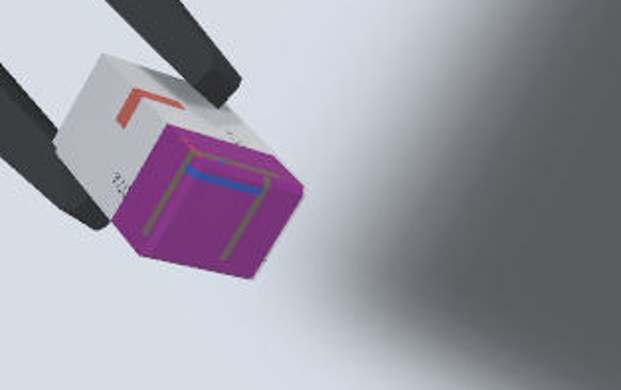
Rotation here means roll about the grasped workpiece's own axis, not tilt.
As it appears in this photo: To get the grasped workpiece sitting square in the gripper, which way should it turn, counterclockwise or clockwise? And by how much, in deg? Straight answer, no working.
18° clockwise

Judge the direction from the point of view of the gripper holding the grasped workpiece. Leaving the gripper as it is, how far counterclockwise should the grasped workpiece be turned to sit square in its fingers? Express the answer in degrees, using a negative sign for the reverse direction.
+18

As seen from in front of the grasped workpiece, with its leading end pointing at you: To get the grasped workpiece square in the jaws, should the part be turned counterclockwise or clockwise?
Clockwise

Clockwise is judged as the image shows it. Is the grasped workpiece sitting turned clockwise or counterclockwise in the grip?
Counterclockwise
